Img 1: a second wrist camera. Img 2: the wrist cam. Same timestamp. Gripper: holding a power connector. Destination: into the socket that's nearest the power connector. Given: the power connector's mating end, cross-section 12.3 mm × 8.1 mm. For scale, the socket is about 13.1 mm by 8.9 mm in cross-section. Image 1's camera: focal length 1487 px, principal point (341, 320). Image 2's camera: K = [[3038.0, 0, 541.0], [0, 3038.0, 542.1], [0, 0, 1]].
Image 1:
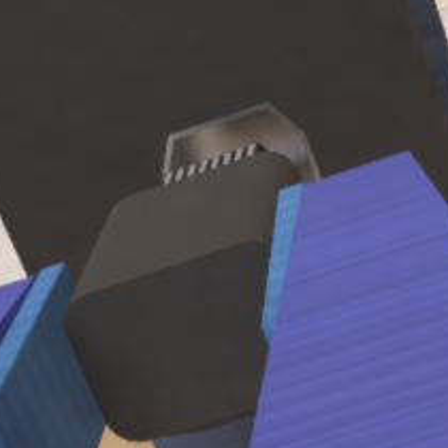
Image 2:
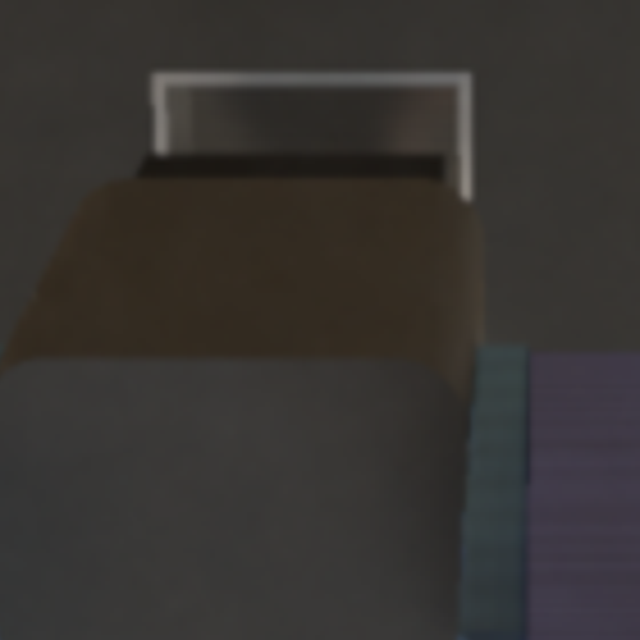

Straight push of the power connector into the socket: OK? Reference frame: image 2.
Yes. It's lined up and straight, so push it straight in.
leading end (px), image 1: (228, 200)
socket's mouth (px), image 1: (236, 168)
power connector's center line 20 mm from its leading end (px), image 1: (209, 282)
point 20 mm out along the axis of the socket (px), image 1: (220, 238)
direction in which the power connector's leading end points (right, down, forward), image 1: [0.00, -0.37, 0.93]
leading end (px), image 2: (299, 245)
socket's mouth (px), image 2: (314, 180)
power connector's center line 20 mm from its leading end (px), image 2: (258, 403)
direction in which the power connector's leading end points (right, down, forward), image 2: [0.00, -0.37, 0.93]
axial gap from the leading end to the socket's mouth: 10.2 mm
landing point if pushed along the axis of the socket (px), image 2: (315, 181)
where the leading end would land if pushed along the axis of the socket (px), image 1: (236, 167)
